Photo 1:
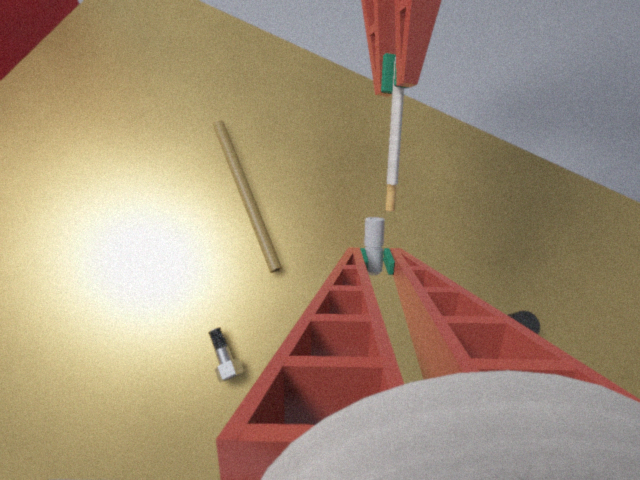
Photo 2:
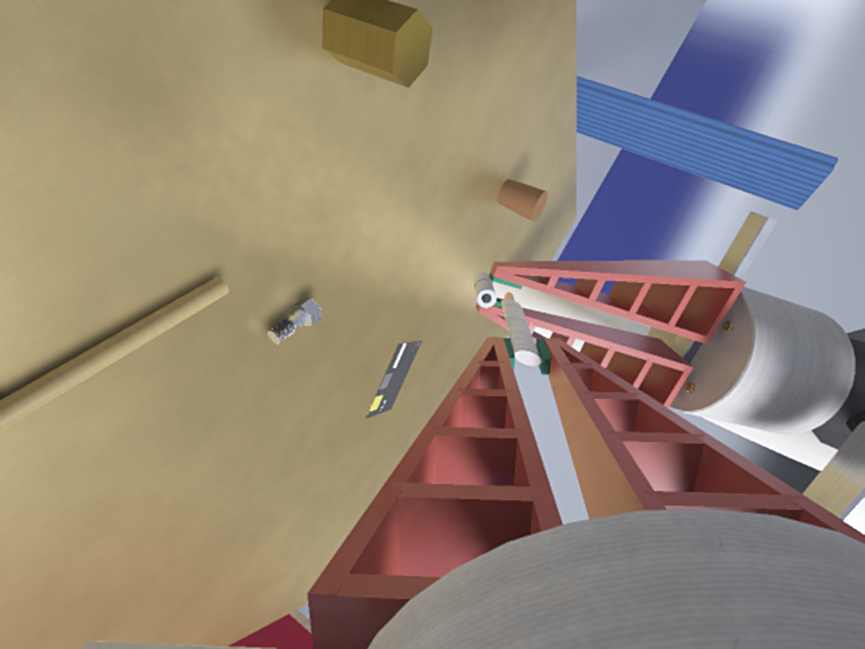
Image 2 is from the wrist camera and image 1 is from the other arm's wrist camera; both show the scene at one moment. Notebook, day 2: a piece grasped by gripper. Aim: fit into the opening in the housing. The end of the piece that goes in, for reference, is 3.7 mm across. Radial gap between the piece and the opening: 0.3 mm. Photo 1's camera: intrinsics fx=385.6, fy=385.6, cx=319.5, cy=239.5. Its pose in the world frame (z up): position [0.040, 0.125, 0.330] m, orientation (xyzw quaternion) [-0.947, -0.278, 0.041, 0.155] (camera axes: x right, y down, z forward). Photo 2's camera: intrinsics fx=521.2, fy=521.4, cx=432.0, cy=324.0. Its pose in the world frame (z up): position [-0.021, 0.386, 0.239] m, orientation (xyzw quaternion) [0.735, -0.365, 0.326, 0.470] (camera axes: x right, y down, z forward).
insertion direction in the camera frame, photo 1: [-0.01, 0.98, 0.18]
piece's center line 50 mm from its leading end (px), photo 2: (524, 347)
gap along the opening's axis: 4.2 mm
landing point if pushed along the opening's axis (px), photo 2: (507, 292)
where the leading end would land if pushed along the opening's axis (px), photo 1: (389, 221)
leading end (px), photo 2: (508, 296)
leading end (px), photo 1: (390, 210)
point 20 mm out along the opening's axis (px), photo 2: (490, 317)

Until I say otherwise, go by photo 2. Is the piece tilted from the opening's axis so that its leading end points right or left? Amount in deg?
right, 1°
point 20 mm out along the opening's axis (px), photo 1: (376, 170)
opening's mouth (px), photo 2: (486, 298)
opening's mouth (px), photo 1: (375, 218)

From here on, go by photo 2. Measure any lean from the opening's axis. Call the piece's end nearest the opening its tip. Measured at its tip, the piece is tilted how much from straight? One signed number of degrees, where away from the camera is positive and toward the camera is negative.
+3°

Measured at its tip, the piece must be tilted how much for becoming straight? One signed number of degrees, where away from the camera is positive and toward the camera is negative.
-3°
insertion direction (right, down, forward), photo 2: [0.01, -0.40, 0.92]

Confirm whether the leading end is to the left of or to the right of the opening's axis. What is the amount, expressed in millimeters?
right, 8.6 mm

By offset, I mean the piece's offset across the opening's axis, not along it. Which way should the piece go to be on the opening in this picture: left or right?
left
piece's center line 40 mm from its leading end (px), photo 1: (397, 106)
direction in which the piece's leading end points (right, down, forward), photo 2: [0.04, -0.36, 0.93]

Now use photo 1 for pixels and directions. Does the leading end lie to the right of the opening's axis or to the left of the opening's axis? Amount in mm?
right, 6.1 mm

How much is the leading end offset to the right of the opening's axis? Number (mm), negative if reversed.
+6.1
